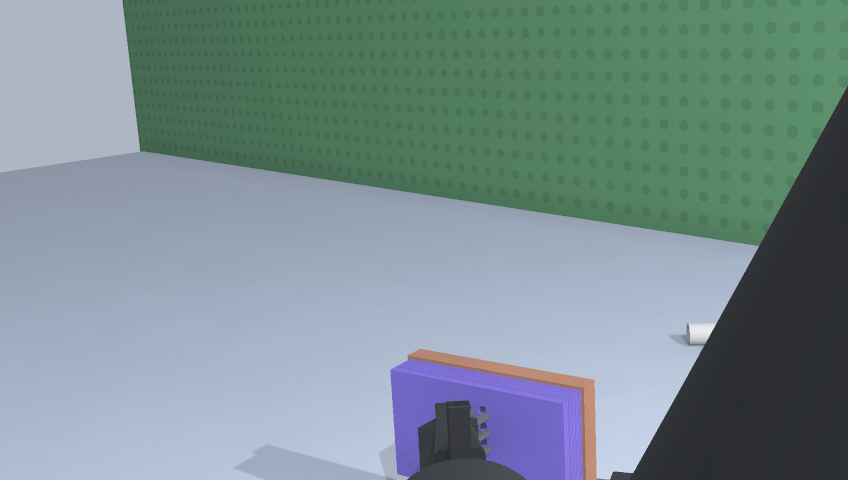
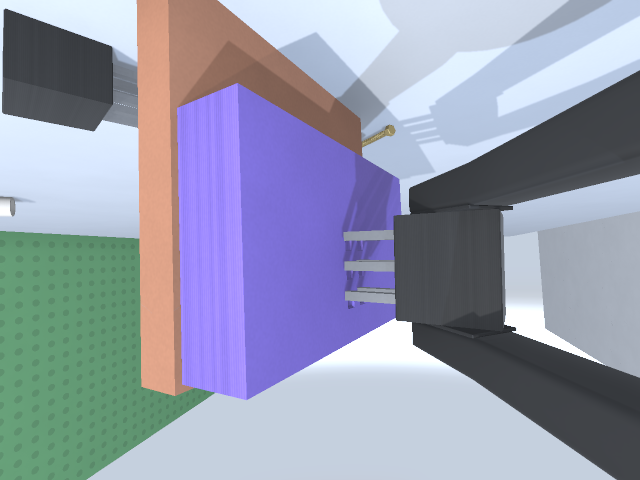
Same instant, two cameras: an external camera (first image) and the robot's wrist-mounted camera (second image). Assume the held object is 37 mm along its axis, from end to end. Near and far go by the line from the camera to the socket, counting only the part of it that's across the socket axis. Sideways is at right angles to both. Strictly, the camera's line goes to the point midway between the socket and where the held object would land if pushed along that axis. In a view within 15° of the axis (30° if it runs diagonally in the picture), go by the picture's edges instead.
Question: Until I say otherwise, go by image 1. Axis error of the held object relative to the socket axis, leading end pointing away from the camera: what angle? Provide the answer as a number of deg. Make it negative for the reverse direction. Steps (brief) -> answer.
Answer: If it were straight, the held object would be seen about 40° from end-on
It's seen about 38° from end-on
Its rear end leans 40 - 38 = 2° towards the camera, so its leading end points away from the camera
So: 2

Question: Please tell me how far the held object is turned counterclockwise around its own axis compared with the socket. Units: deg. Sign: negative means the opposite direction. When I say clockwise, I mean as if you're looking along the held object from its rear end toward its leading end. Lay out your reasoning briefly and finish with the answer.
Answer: Across its leading end, its midline runs from [479, 411] to [481, 449]
Matched to the socket, that would run from [479, 411] to [480, 449]
So it's rolled about 1° counterclockwise
So: 1

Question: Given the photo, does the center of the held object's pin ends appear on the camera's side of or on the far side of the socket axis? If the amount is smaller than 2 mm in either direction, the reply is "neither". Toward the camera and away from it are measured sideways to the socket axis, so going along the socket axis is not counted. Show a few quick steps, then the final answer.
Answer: Image 1: leading end at [480, 430], socket at [475, 424]
Image 2: leading end at [352, 264], socket at [355, 271]
Let g be the gap along the axis, d the offset away from image 1's camera, and s the offset downward in image 1
s ≈ 3.5 mm
In image 1 it looks -0.5 mm out along the axis: 0.64 g + 0.77 d = -0.5
In image 2 it looks -0.8 mm out along the axis: 0.91 g + 0.31 d - 0.28 s = -0.8
Solving: g = 0.6 mm, d = -1.1 mm
So: neither

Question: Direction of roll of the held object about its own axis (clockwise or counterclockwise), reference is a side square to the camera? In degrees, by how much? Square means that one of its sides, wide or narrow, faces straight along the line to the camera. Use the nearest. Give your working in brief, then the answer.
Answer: Across its leading end, its midline runs from [479, 411] to [481, 449]
Square to the camera, that would run from [469, 413] to [491, 447]
So it's rolled about 36° clockwise
So: clockwise, 36°
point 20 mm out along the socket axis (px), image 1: [451, 440]
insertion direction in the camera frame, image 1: [0.57, -0.21, 0.79]
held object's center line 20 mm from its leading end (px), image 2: [424, 265]
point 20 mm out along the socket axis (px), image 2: [425, 270]
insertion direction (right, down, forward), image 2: [-0.86, 0.06, 0.51]
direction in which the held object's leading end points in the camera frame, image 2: [-0.86, 0.02, 0.51]
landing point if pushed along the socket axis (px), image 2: [350, 264]
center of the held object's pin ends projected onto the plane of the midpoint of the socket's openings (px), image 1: [481, 430]
